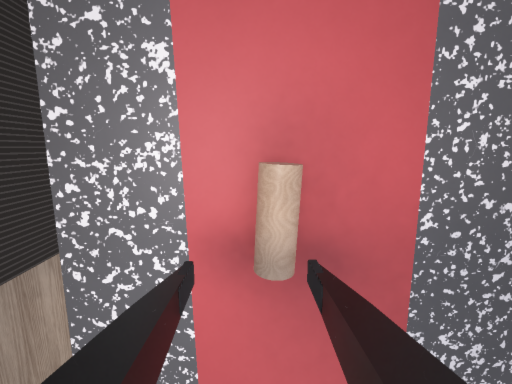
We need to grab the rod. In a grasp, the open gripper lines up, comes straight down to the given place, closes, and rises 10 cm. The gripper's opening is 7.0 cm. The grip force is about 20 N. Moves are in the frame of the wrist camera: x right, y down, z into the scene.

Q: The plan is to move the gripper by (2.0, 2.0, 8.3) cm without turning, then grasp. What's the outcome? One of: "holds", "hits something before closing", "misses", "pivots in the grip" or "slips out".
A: holds

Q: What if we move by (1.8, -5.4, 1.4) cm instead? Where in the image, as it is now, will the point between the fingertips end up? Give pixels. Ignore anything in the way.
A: (278, 185)

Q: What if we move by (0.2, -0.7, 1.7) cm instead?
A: (254, 252)

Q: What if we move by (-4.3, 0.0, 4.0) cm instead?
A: (197, 255)

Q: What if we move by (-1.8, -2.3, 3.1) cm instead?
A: (227, 227)
